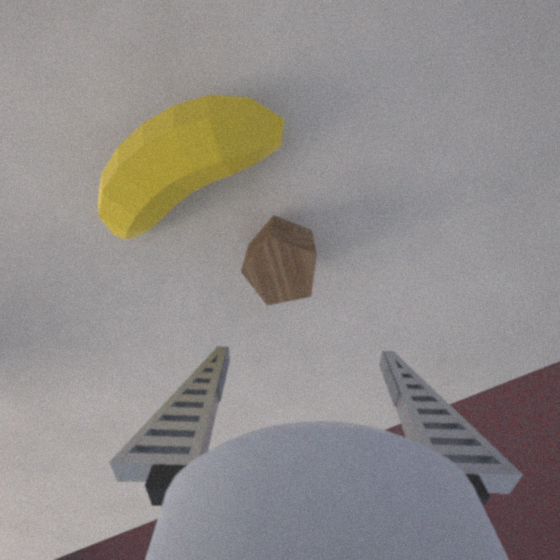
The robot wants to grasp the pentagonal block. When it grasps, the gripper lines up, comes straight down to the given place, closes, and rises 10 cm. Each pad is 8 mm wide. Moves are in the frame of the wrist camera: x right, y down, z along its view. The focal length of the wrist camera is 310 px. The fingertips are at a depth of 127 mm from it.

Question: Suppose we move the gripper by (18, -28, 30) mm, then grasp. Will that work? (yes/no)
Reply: no
